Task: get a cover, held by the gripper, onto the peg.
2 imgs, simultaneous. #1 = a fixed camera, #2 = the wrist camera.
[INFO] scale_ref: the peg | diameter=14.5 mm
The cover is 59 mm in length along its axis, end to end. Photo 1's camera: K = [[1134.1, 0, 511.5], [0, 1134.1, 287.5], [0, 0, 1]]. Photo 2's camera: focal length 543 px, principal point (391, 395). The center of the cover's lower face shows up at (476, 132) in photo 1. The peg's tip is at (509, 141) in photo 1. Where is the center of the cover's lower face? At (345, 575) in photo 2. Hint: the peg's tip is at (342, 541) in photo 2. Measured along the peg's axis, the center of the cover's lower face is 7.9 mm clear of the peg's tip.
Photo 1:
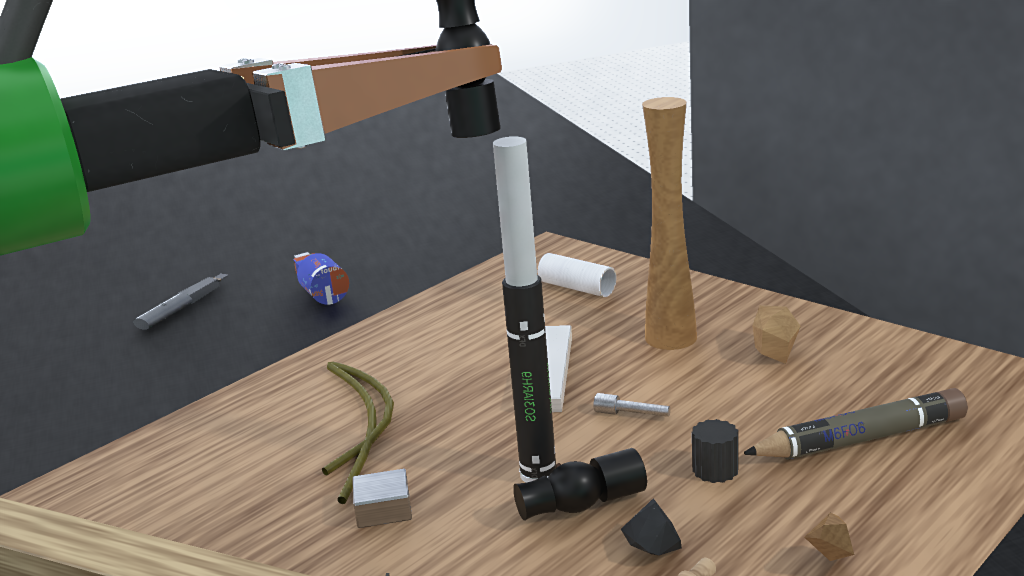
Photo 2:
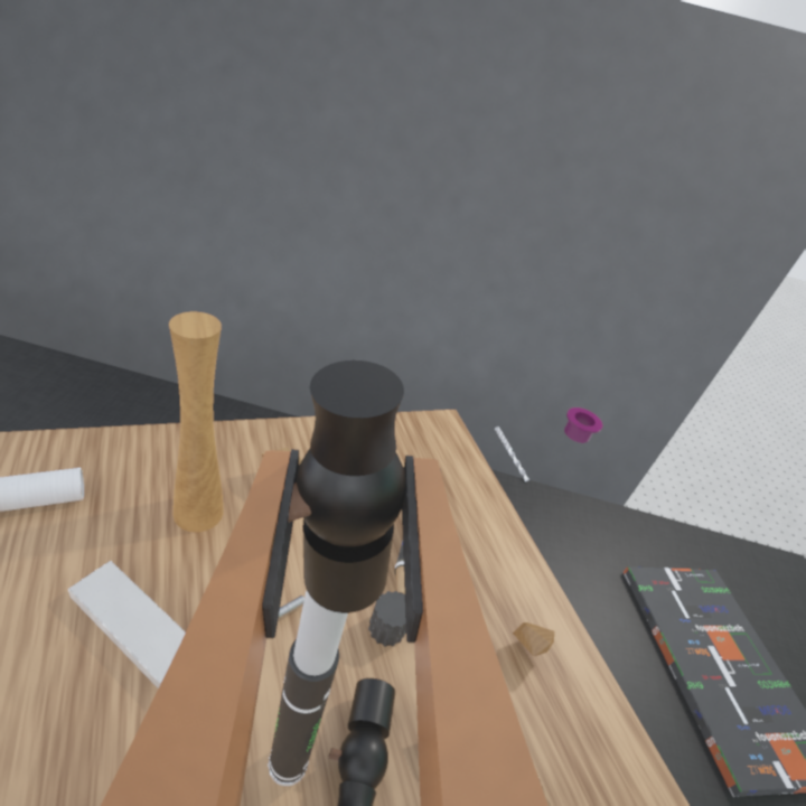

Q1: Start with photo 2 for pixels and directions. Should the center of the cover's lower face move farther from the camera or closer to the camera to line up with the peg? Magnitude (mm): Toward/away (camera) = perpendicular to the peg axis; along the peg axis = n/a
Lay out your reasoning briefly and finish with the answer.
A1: Photo 2: lower end at (345, 575), peg at (342, 541)
Photo 1: lower end at (476, 132), peg at (509, 141)
Let g be the gap along the axis, d the offset away from photo 2's camera, and s the offset to the right in photo 2
s ≈ 3.1 mm
In photo 2 it looks -7.6 mm out along the axis: 0.6 g + 0.8 d - 0.01 s = -7.6
In photo 1 it looks 5.2 mm out along the axis: 0.96 g + 0.1 d - 0.28 s = 5.2
Solving: g = 7.9 mm, d = -15.4 mm
Answer: 15.4 mm farther

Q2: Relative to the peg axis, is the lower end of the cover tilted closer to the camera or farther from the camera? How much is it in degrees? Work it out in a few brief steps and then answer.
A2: If it were straight, the cover would be seen about 34° from end-on
It's seen about 33° from end-on
Its rear end leans 34 - 33 = 1° closer to the camera, so its lower end points farther from the camera
Answer: 1 deg farther

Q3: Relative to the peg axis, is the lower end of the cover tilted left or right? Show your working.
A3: Lower end at (345, 575)
50 mm back along its center line: (354, 425)
If it were straight, that would be at (384, 428)
The difference has a component of 29.5 px left
At about 5.14 px/mm, that's 29.5 / 5.14 = 5.7 mm
Its rear end leans asin(5.7 / 50) = 7° that way, so its lower end points right
Answer: Right
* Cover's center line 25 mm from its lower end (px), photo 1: (467, 72)
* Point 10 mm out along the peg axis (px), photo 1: (507, 119)
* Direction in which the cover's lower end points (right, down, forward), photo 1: [0.14, 0.94, 0.32]
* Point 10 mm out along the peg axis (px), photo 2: (347, 519)
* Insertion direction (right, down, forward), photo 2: [-0.20, 0.77, 0.60]
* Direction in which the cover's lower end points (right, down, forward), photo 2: [-0.09, 0.78, 0.62]
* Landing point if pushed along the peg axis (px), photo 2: (341, 592)
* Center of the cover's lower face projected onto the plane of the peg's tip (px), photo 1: (478, 150)

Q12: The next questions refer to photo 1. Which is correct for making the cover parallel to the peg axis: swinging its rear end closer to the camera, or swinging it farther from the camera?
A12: Closer

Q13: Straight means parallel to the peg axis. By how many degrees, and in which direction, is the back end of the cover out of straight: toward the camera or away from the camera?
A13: 6°, away from the camera
